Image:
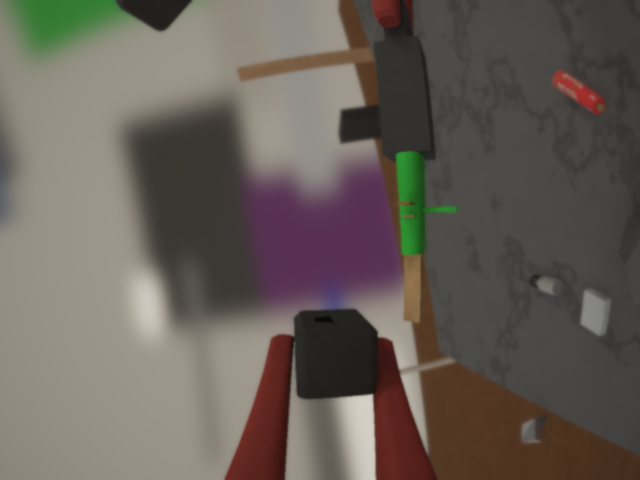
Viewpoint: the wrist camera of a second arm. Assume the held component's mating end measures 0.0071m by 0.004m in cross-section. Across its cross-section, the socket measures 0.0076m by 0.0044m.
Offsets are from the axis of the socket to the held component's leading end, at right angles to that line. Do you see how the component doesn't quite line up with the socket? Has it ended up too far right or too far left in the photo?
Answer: It's ended up too far right.

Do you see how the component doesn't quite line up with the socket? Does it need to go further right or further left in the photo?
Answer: It needs to go further left.

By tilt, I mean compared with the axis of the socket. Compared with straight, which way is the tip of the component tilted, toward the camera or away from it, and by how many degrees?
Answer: Away from the camera, 2°

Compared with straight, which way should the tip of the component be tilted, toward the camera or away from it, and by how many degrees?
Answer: Toward the camera, 2°
